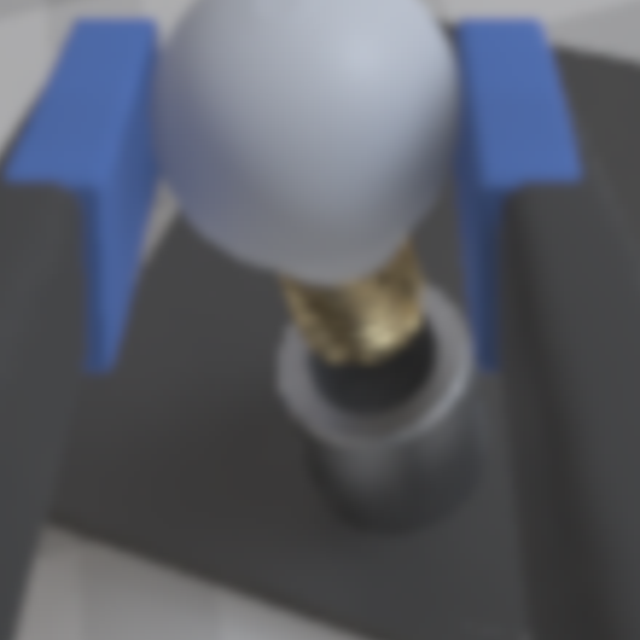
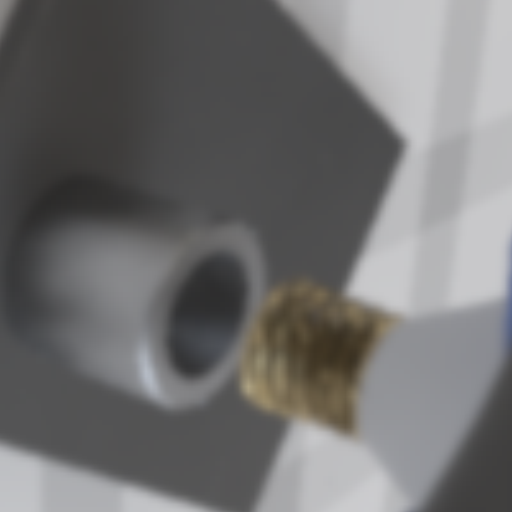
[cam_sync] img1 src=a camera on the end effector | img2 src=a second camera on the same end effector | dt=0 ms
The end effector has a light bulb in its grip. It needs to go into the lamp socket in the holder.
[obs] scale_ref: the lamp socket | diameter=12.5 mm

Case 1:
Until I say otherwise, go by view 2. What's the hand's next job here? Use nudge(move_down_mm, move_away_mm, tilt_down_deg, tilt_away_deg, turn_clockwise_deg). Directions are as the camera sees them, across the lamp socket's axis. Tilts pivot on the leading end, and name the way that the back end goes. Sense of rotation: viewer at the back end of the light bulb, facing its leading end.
nudge(0.0, 0.0, 0, 0, 0)
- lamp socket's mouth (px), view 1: [372, 353]
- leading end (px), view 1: [359, 305]
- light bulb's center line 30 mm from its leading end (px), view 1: [298, 81]
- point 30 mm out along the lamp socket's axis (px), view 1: [314, 142]
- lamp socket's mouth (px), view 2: [208, 315]
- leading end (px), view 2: [277, 341]
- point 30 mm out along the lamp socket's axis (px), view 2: [503, 422]
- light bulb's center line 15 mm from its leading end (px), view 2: [425, 394]
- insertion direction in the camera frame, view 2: [-0.89, -0.31, 0.33]
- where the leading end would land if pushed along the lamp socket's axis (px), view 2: [208, 316]
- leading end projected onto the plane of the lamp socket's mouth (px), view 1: [372, 353]

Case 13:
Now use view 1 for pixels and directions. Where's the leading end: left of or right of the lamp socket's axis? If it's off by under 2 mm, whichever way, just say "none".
none
